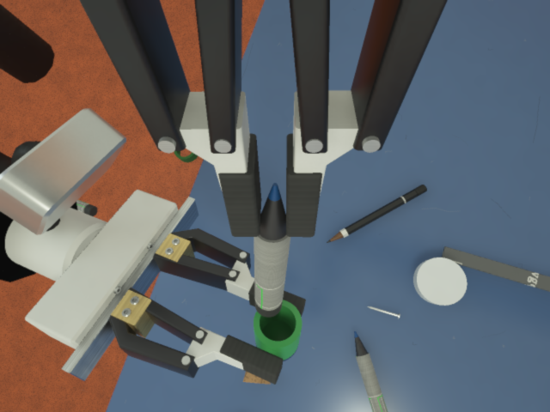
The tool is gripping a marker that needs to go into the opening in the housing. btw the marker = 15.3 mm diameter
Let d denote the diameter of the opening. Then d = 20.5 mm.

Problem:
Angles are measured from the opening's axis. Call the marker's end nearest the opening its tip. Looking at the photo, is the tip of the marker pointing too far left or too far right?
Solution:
It's pointing too far left.
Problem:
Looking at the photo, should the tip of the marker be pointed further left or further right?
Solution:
It should be pointed further right.
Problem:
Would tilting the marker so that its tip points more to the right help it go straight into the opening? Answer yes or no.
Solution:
yes
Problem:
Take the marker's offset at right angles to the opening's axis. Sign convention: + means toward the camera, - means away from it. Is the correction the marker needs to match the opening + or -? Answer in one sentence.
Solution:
The correction is +.
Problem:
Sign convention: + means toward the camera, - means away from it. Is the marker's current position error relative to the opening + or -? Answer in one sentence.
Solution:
The error is -.
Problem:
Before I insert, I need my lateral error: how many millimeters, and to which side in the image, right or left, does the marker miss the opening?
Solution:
5.2 mm, left
